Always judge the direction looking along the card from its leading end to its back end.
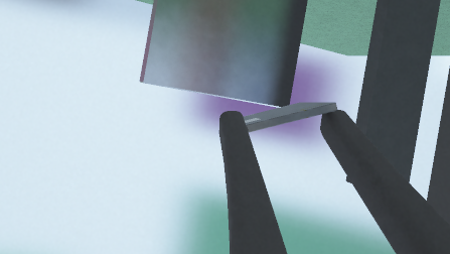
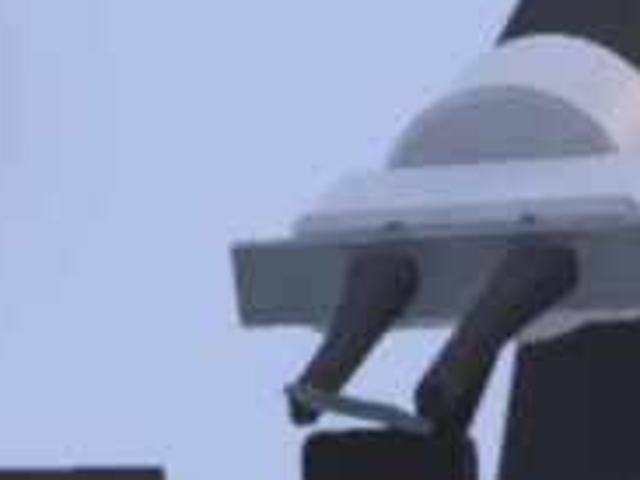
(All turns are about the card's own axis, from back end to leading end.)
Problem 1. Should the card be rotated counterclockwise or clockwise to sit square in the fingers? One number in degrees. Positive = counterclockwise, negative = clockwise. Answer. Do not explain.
13
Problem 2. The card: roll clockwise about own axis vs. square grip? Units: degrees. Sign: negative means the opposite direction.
13
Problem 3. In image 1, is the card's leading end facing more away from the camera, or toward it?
Away
